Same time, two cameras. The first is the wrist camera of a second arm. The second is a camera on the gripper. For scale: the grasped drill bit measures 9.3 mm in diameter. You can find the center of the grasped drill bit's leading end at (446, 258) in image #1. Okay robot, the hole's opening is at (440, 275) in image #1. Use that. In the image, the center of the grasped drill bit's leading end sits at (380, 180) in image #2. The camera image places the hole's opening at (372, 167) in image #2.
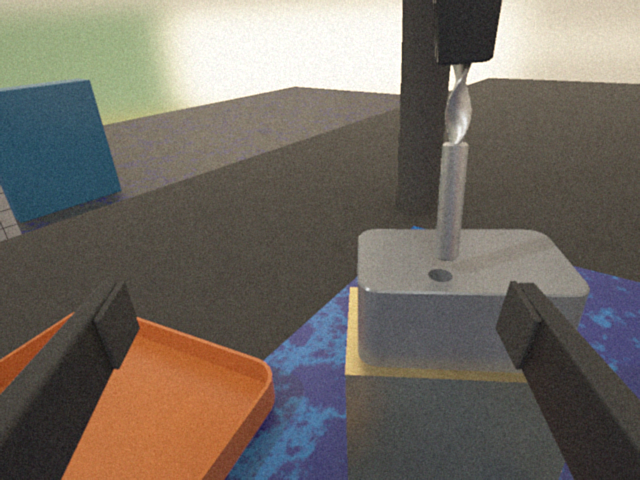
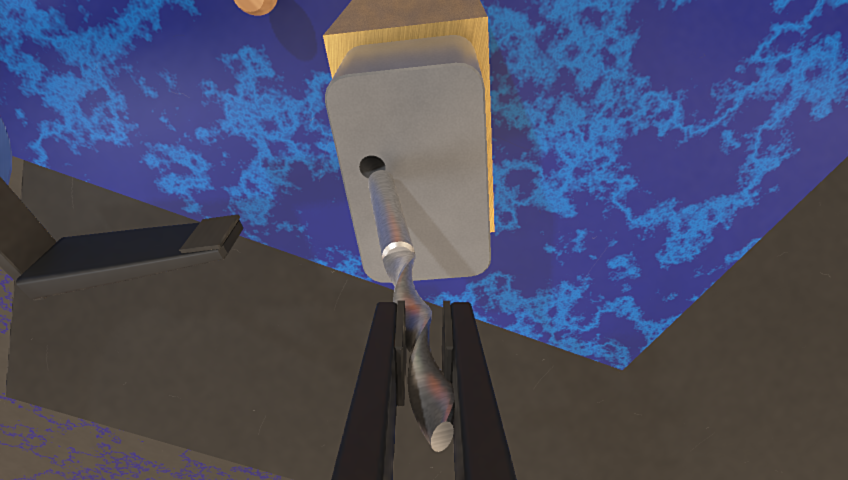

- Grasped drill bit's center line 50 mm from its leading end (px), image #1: (456, 132)
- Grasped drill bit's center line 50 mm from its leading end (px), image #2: (400, 264)
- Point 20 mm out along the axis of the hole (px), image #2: (366, 194)
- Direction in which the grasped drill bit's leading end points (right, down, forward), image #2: [-0.18, -0.56, 0.81]
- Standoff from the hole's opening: 6 mm
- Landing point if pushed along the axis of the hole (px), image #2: (382, 172)
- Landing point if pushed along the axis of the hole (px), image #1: (444, 271)
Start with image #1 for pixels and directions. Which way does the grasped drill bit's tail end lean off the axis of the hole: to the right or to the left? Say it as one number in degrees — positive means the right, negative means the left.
-1
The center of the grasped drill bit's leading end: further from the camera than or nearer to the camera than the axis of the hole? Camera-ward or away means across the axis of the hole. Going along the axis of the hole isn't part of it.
Further
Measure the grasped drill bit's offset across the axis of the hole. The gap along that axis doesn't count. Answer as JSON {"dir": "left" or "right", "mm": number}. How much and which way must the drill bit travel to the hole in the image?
{"dir": "left", "mm": 2}
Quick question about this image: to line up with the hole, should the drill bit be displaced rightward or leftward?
It should be displaced leftward.
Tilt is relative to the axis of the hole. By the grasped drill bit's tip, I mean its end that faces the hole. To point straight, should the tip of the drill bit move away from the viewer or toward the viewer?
away
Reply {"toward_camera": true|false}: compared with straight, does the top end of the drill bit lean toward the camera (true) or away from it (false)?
{"toward_camera": false}
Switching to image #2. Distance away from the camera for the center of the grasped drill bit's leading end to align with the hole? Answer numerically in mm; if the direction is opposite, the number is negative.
-1
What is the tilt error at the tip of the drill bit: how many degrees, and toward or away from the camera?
3° away from the camera
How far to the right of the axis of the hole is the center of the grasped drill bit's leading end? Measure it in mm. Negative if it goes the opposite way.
4
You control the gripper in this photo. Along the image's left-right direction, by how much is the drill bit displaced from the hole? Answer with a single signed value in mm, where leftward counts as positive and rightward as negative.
-4 mm
